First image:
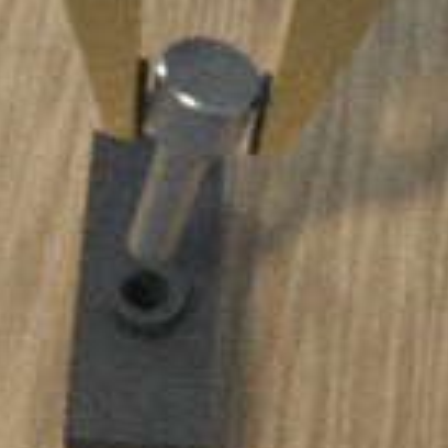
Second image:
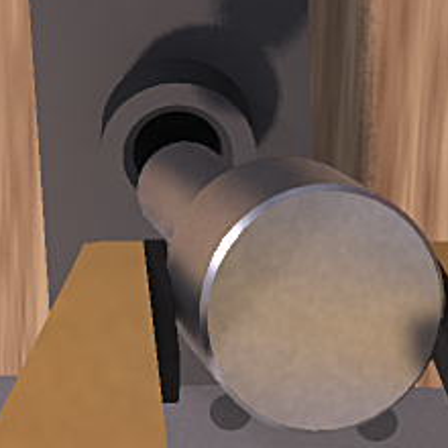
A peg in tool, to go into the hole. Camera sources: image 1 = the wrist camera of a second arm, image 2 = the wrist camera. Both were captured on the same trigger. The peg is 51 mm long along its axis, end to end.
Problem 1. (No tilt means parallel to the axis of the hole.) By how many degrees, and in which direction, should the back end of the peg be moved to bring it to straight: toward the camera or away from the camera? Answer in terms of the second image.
12°, away from the camera
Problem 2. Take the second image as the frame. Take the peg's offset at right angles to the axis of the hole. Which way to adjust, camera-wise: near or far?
Far.
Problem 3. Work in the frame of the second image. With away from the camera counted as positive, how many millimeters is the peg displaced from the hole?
-2.2 mm
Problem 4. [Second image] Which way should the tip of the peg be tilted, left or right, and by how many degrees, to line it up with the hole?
Right, 12 degrees
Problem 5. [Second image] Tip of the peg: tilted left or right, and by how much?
Left by 12°
